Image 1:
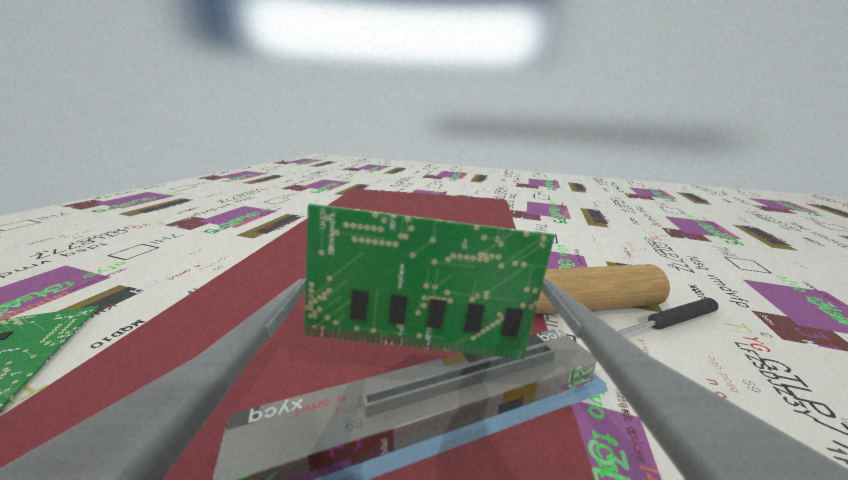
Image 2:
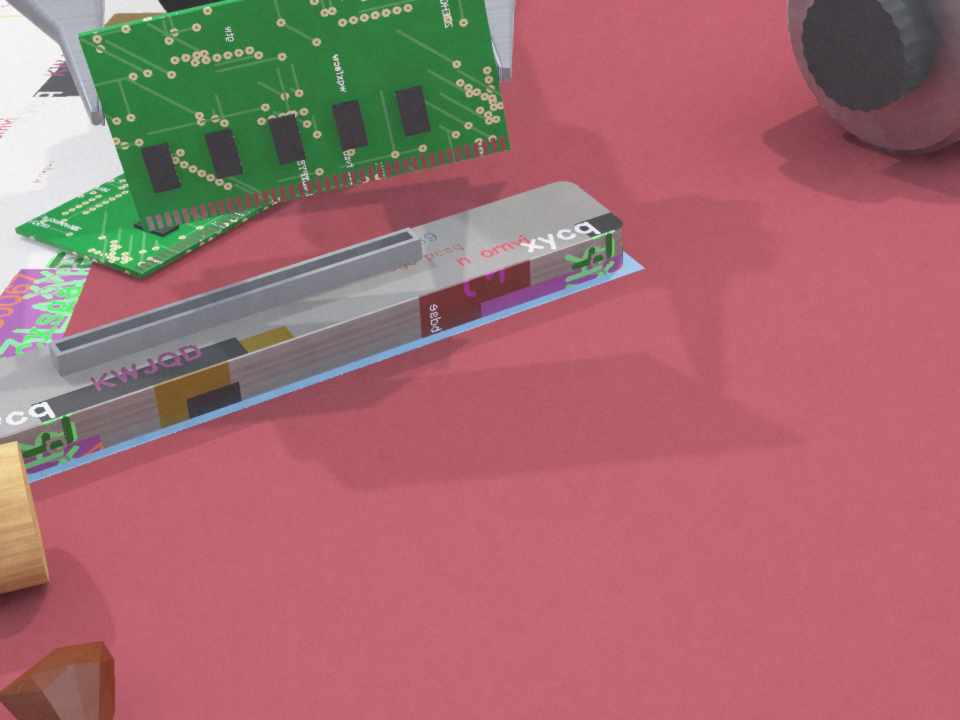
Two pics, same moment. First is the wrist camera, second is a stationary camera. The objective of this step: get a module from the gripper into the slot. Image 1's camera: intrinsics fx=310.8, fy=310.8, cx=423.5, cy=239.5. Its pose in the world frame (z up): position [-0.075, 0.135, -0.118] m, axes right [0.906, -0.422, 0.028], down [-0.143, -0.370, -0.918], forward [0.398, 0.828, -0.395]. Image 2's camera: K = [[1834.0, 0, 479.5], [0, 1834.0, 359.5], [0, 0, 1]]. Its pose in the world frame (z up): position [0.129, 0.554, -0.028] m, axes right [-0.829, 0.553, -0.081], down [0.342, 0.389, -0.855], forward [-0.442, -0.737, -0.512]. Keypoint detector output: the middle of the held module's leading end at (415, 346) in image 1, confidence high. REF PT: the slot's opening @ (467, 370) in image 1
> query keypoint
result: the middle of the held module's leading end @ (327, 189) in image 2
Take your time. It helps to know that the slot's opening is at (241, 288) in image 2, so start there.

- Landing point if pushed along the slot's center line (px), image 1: (415, 384)
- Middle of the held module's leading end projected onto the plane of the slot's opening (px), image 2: (334, 259)
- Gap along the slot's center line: 18 mm
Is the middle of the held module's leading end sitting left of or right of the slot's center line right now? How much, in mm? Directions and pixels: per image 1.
21 mm left
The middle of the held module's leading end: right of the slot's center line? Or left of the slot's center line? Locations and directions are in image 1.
Left
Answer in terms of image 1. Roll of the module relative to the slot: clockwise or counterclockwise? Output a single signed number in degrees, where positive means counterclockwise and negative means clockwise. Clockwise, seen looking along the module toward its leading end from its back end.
-21
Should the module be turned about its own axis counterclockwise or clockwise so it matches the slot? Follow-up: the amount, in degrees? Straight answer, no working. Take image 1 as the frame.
21° counterclockwise
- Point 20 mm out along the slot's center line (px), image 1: (469, 330)
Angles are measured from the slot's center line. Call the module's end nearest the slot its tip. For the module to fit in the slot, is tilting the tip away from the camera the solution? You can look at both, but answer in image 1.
Yes
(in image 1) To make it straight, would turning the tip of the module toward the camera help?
No
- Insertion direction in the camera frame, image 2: [0.04, 0.82, 0.57]
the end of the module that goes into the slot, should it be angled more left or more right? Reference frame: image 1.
right
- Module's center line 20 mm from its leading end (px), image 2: (308, 113)
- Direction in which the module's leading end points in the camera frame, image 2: [0.16, 0.77, 0.62]
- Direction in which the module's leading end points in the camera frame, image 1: [-0.13, 0.95, 0.27]
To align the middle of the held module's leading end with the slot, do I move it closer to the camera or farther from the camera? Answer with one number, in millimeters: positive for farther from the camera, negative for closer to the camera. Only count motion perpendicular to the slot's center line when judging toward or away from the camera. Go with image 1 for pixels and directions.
9
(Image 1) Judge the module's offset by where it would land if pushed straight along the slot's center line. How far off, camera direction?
9 mm too close to the camera.
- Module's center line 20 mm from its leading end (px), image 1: (422, 299)
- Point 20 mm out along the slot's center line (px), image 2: (230, 211)
